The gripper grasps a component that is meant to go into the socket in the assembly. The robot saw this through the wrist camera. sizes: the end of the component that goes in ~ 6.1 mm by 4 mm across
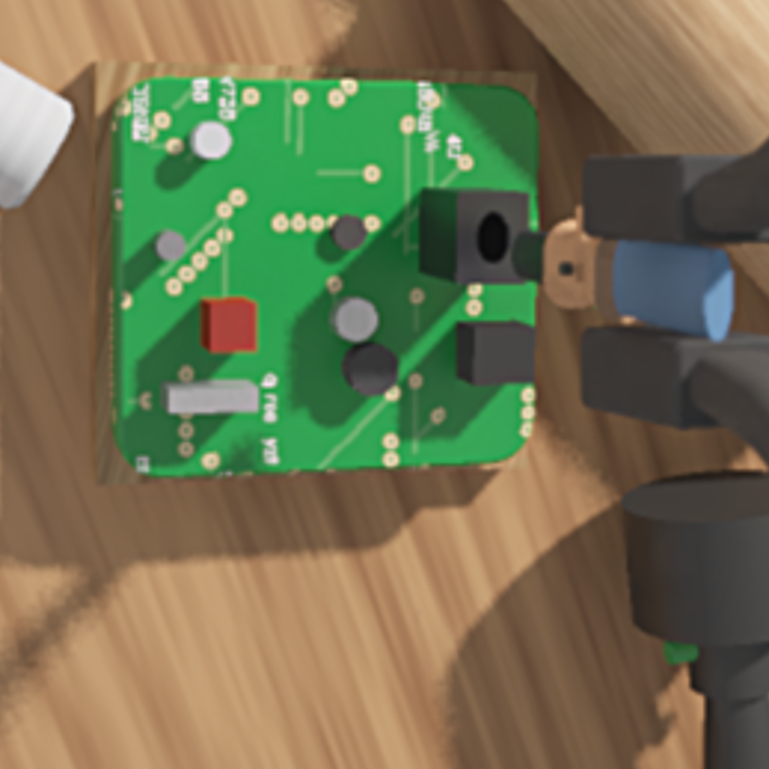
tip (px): [526, 254]
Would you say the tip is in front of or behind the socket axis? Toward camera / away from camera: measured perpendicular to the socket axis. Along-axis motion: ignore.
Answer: behind
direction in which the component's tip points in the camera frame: [-0.30, -0.09, 0.95]
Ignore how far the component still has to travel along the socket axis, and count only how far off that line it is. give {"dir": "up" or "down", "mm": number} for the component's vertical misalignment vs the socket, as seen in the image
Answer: {"dir": "down", "mm": 1.1}
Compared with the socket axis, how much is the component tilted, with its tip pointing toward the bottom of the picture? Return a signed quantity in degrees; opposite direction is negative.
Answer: 0
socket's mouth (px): [493, 238]
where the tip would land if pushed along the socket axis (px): [499, 248]
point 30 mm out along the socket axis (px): [589, 257]
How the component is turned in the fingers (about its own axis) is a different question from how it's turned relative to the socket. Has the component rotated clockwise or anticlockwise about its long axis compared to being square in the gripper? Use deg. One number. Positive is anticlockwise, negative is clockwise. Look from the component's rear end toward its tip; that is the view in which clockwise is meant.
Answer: 0
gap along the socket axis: 9.5 mm
